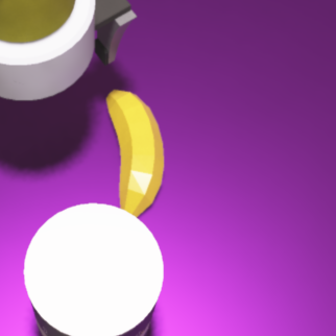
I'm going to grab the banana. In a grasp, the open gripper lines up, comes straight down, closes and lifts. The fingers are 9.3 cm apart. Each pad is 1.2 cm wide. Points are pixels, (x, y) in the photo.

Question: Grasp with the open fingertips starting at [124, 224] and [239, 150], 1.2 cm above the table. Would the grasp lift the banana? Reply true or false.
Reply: false
